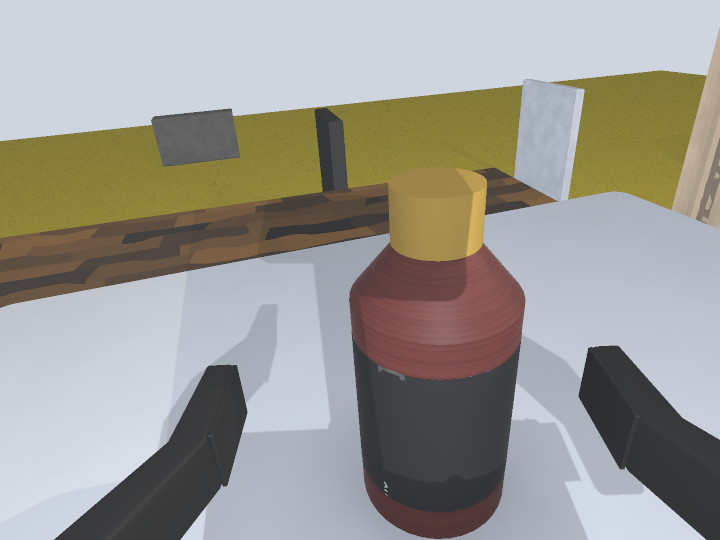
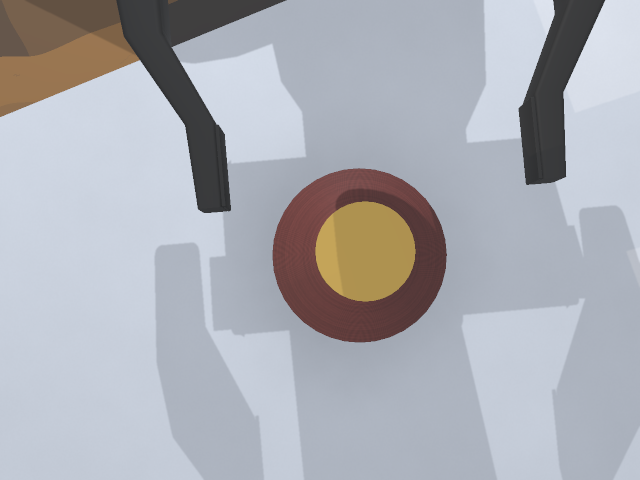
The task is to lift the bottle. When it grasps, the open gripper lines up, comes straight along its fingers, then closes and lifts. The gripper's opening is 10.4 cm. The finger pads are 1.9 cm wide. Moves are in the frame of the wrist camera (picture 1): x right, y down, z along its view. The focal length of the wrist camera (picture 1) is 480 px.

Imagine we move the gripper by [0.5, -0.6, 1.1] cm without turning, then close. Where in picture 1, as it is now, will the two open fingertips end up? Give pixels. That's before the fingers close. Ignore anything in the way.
[267, 361] and [583, 345]

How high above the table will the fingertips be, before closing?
6.8 cm

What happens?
It's held firmly, and lifts cleanly.

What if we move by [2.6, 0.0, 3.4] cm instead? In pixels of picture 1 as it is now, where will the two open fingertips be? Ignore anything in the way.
[333, 366] and [611, 353]
